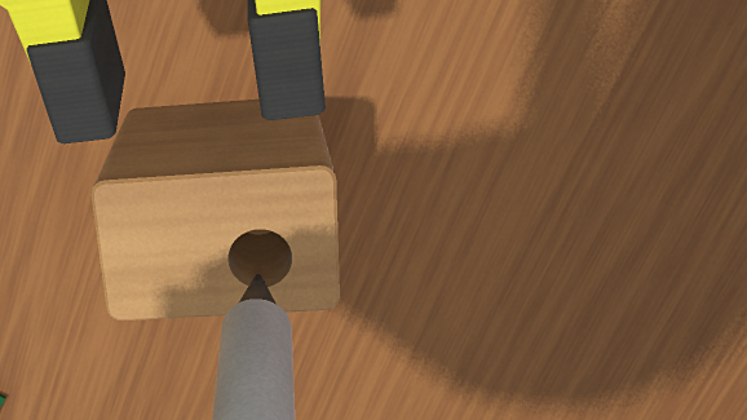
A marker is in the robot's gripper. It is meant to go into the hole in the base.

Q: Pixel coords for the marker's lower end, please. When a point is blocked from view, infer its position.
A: (258, 276)
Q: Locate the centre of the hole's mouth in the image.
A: (260, 258)
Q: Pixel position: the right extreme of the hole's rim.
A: (292, 257)
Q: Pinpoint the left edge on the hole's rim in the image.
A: (228, 259)
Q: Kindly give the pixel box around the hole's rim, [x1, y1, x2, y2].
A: [228, 229, 292, 287]
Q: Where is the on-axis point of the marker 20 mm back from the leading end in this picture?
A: (256, 323)
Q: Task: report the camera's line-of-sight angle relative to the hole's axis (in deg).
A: 23
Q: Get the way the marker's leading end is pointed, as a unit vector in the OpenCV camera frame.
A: [0.09, -0.40, 0.91]
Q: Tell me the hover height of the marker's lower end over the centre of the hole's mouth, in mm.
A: 7
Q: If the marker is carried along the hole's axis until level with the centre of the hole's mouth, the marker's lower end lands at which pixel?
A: (257, 264)
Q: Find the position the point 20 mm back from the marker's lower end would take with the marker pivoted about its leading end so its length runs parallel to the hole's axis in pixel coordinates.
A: (259, 321)
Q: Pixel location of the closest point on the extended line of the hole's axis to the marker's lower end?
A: (260, 271)
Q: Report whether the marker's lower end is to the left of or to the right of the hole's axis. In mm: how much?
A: 0 mm
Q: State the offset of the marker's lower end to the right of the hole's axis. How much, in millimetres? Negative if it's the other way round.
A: 0
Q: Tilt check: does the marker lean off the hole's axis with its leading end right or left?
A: Right
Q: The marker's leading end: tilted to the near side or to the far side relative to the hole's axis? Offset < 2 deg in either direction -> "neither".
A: neither
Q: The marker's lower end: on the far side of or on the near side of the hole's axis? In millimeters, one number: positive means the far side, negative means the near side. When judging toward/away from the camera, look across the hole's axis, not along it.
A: 1
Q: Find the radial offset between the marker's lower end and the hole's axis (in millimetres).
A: 1
